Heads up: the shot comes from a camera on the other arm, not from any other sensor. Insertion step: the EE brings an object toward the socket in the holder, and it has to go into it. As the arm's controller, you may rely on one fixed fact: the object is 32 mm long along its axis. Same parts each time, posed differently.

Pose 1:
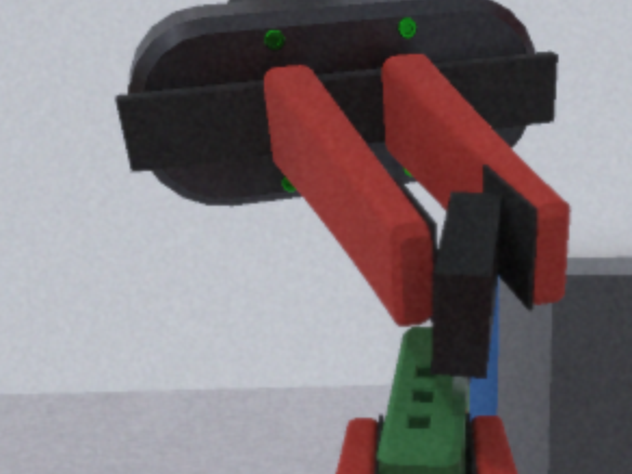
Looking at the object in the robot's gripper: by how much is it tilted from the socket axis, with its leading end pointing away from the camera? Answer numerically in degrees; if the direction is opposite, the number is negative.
7

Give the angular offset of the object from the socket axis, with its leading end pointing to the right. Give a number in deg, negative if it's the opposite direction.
-2

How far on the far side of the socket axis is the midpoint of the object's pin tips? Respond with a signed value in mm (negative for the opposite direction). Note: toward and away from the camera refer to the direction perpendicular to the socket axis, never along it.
0.3

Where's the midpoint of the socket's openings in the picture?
(423, 394)

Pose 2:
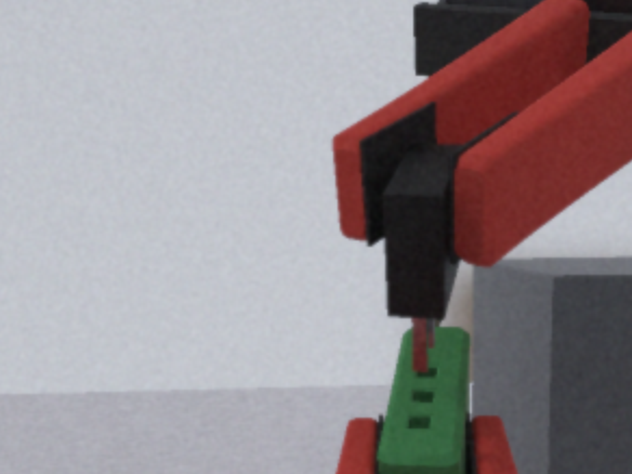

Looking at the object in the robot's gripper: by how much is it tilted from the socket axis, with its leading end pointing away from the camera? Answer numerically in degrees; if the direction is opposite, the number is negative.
-2

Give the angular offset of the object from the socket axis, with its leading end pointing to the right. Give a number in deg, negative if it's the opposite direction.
-1

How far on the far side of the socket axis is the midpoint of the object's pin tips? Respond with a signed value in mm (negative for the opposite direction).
-1.5

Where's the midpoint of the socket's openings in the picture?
(423, 394)

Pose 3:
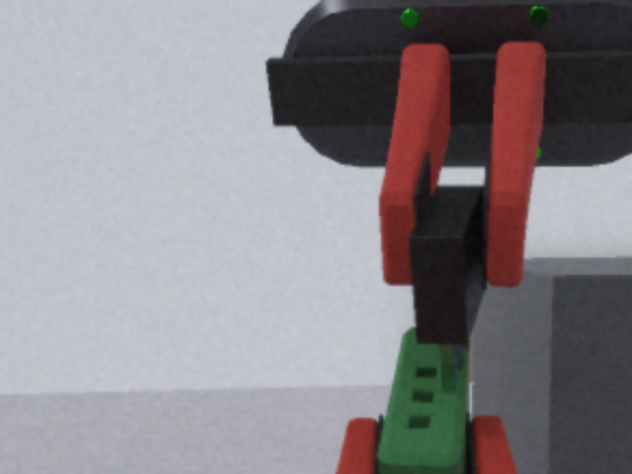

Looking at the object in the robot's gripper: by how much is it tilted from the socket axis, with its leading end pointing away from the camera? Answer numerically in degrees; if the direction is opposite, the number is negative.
-2

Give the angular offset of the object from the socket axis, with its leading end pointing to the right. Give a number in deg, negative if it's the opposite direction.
2

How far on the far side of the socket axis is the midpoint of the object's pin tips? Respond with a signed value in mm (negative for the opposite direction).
9.0

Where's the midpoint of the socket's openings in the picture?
(423, 394)

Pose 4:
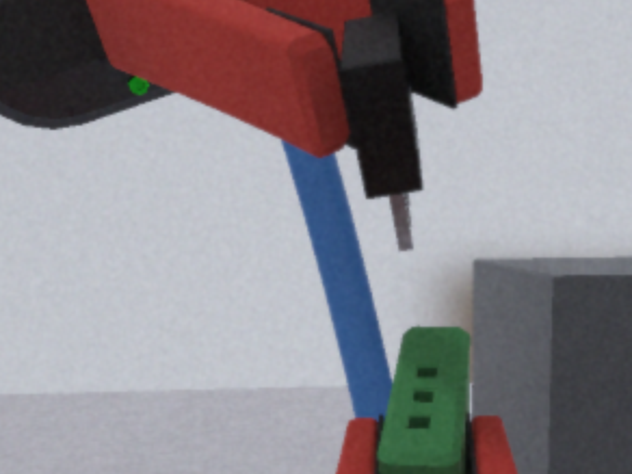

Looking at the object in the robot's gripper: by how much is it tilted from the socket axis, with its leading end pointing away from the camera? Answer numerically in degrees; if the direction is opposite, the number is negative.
4

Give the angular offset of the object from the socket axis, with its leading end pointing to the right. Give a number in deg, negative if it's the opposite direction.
7

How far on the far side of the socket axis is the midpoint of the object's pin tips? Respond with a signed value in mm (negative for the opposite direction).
9.5

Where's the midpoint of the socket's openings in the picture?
(423, 394)

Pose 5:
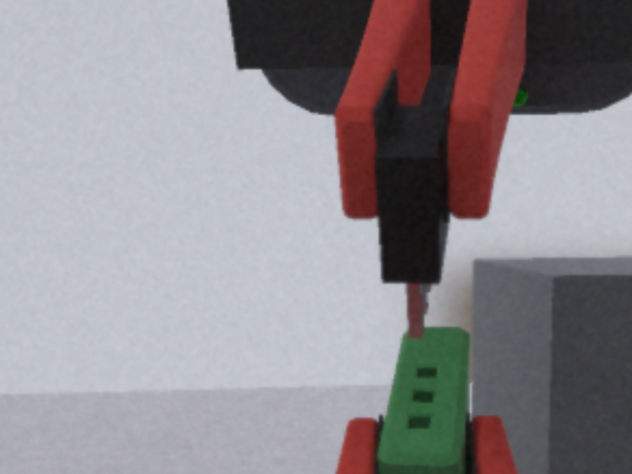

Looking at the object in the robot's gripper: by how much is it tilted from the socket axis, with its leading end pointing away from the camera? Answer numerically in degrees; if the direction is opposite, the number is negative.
0

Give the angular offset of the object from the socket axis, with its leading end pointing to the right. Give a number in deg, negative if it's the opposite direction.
0

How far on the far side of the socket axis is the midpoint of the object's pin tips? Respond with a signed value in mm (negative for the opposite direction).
0.0

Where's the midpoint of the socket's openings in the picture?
(423, 394)
